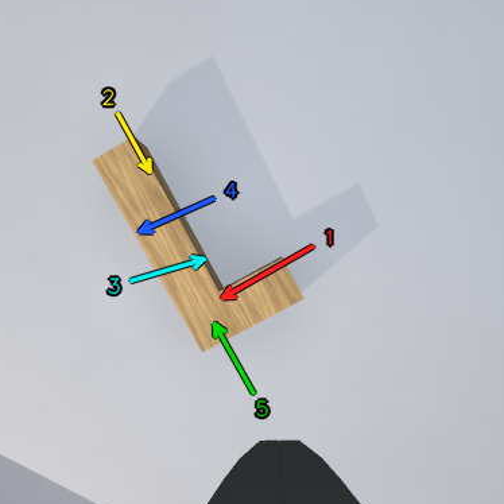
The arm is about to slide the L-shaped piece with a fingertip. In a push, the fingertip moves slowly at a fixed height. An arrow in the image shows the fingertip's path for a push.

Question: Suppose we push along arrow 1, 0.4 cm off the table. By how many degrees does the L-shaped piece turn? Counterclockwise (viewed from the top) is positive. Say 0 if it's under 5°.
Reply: -33
